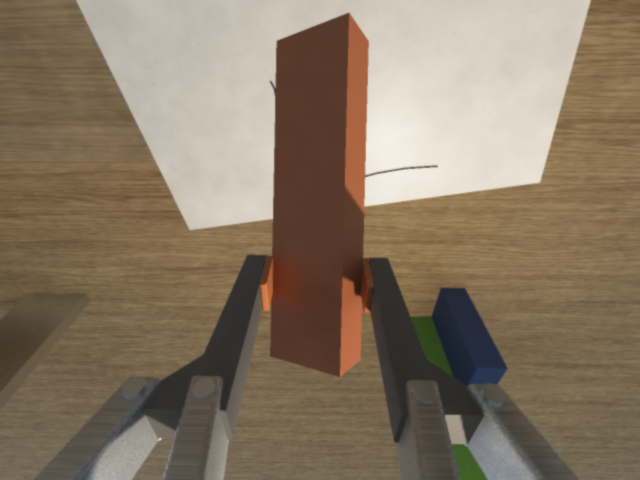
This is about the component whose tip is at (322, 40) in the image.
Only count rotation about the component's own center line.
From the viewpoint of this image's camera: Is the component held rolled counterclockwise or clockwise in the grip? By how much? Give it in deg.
31° counterclockwise
